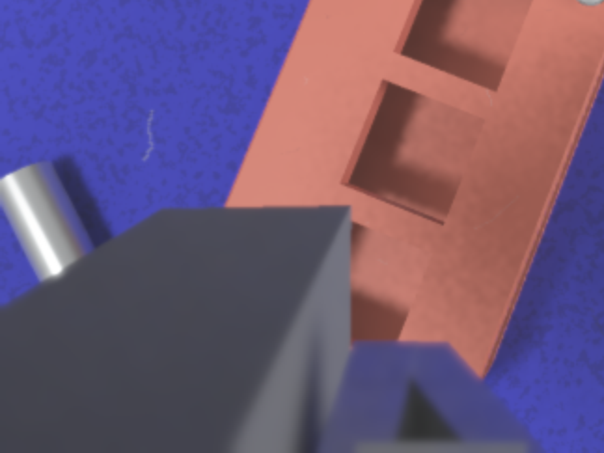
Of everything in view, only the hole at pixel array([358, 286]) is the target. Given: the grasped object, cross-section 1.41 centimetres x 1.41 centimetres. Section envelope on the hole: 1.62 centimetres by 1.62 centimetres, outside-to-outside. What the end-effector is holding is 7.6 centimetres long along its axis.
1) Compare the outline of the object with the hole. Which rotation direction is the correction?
Clockwise
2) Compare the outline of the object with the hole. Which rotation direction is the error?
Counterclockwise
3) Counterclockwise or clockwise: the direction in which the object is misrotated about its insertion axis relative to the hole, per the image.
counterclockwise
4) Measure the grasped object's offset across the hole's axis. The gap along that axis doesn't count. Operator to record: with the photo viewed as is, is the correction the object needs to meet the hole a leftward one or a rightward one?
Leftward
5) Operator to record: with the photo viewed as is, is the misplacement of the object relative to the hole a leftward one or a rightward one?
Rightward
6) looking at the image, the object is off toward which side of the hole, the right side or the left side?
the right side
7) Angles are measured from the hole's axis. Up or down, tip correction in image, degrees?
Down 5°
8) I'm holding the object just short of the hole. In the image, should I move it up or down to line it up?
down
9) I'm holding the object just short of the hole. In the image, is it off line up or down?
up
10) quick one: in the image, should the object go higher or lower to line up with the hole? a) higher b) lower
b
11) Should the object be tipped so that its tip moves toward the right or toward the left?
Its tip should move toward the right.
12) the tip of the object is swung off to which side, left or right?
left
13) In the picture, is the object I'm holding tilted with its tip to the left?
Yes
